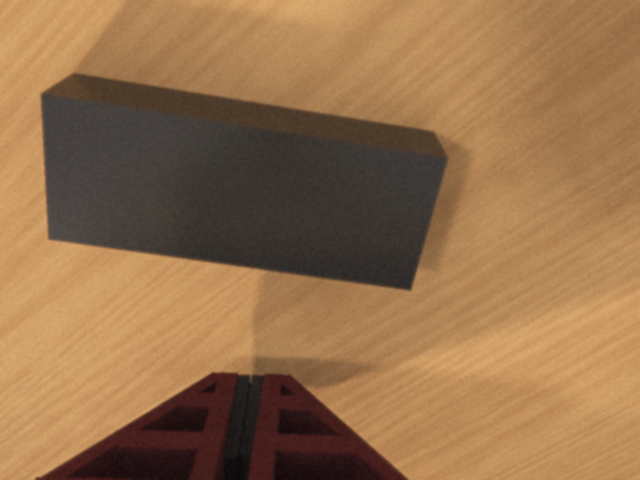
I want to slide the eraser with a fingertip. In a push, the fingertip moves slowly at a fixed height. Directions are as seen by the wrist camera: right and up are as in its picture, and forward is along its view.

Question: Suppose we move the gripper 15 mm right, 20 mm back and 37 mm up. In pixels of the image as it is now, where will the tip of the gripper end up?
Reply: [330, 216]

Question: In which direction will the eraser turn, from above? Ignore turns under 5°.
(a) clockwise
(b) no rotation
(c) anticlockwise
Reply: c

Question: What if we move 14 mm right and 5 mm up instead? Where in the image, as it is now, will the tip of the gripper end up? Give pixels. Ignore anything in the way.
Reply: [322, 382]

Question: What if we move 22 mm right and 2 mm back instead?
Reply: [365, 411]
